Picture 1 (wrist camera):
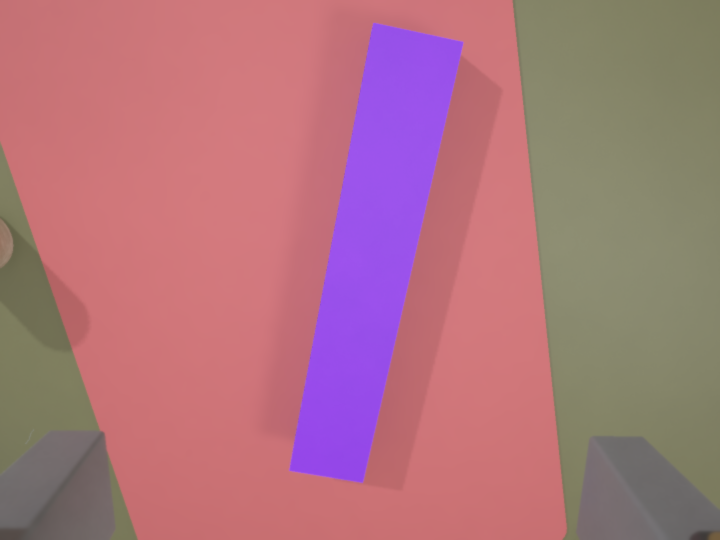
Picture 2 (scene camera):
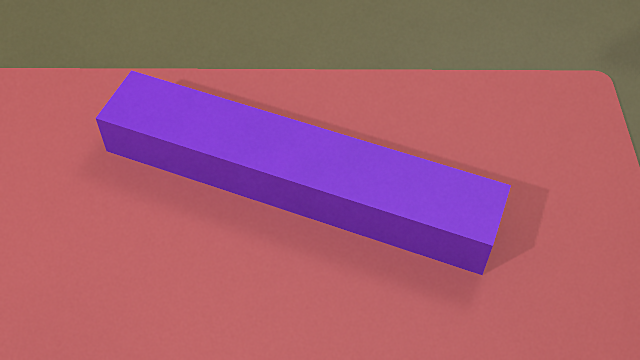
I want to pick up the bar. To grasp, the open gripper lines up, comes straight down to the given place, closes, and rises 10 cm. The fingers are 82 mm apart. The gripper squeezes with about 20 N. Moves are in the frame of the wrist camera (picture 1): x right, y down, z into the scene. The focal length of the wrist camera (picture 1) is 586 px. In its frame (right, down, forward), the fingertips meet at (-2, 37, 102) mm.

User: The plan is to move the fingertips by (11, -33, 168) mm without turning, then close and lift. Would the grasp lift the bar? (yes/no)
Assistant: yes

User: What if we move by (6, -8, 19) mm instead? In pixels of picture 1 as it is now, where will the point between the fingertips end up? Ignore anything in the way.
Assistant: (377, 411)
